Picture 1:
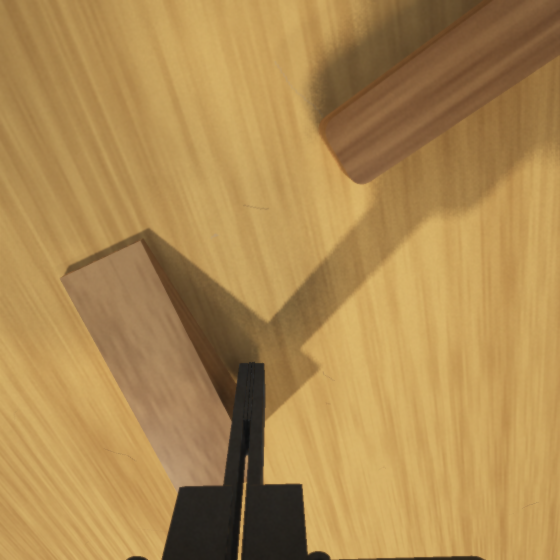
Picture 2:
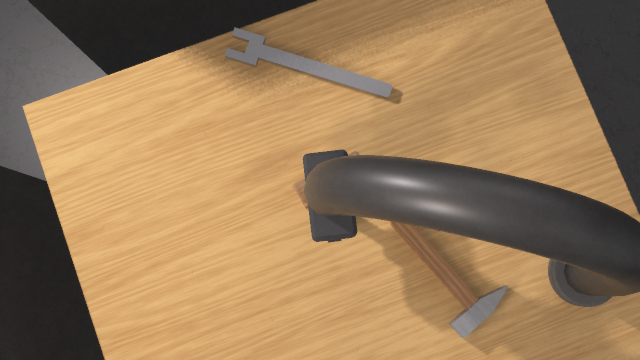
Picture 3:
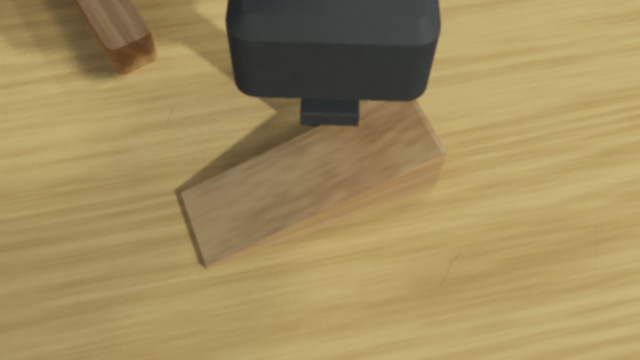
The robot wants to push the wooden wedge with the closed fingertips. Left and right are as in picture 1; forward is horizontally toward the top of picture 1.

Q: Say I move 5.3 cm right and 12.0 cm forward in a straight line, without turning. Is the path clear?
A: No
